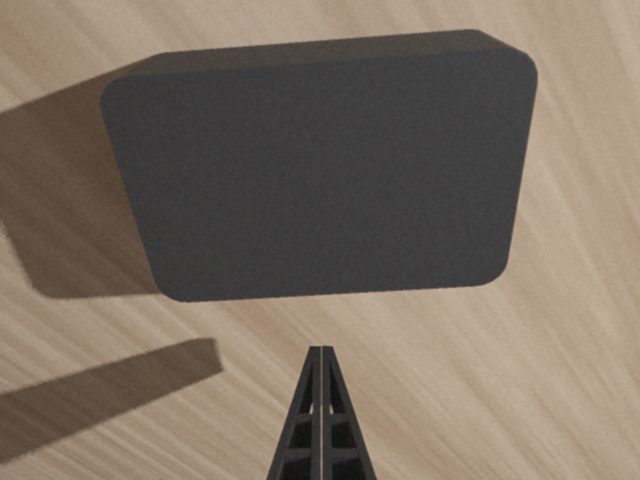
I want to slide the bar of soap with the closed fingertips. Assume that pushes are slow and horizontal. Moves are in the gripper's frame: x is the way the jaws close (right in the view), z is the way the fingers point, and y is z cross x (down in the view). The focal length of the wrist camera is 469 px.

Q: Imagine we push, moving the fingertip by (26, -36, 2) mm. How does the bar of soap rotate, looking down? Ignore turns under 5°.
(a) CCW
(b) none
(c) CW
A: a
